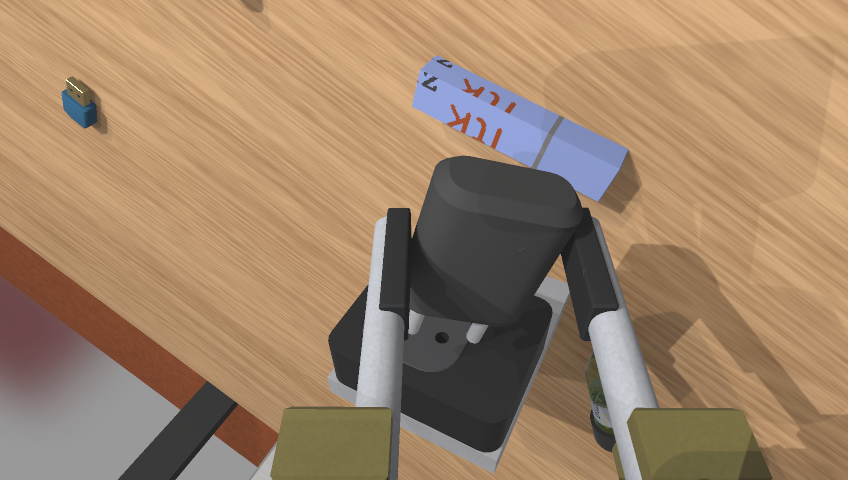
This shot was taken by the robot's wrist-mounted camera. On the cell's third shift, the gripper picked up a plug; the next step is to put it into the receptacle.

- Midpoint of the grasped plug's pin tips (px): (442, 333)
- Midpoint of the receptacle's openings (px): (417, 327)
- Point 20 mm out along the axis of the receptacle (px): (416, 289)
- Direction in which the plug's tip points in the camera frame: [-0.23, 0.67, 0.71]
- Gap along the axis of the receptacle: 19.1 mm
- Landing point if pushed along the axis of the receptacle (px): (441, 368)
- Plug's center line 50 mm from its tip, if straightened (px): (445, 207)
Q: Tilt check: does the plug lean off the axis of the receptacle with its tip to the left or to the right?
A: Left
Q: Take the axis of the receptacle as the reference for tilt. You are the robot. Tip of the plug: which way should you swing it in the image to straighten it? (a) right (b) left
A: a
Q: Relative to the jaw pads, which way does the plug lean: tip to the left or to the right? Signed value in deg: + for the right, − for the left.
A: -14
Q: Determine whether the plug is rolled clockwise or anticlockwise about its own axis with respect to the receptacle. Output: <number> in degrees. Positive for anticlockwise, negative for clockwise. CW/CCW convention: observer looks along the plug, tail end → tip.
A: +27
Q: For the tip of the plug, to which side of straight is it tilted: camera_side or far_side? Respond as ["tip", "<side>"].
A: ["tip", "far_side"]
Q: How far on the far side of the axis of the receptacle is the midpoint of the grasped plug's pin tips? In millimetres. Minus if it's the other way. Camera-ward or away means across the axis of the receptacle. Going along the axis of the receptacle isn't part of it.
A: -16.3
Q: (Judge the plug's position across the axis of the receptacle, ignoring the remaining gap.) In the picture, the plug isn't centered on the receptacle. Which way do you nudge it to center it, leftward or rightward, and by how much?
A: Leftward, 8.0 mm
